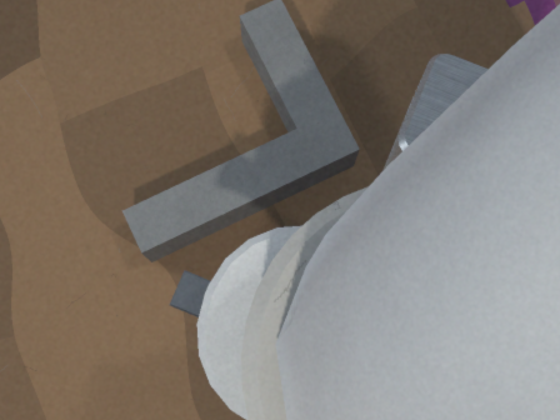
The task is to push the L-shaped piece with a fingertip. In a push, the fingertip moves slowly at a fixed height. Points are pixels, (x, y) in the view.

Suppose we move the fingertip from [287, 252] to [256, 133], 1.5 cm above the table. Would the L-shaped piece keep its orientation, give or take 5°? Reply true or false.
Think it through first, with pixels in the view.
In the view, it goes mostly up.
The center of mass is at [259, 146].
The push's line passes through the center of mass.
Pushing up, through the center of mass, slides it with almost no turn.
Answer: true
